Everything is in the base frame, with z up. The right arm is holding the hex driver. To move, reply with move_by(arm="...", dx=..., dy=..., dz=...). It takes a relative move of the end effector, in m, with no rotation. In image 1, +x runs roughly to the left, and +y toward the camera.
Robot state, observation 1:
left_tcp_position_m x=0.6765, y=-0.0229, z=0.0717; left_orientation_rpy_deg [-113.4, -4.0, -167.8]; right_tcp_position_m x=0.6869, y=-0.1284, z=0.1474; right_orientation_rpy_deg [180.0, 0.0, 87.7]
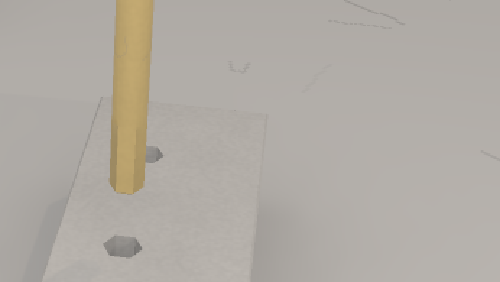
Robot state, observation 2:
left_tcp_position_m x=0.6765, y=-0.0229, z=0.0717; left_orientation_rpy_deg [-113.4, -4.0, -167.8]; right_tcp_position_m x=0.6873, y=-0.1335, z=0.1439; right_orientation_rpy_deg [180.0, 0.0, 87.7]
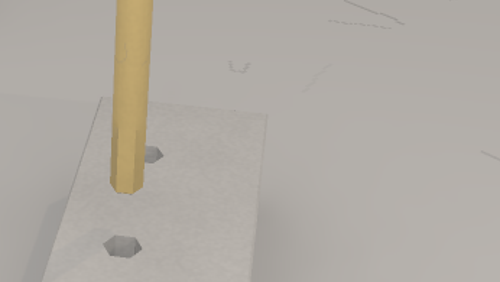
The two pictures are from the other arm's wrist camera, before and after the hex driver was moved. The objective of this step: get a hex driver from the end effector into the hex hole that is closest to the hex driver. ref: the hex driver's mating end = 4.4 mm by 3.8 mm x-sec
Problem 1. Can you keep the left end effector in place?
move_by(arm="left", dx=0.0000, dy=0.0000, dz=0.0000)
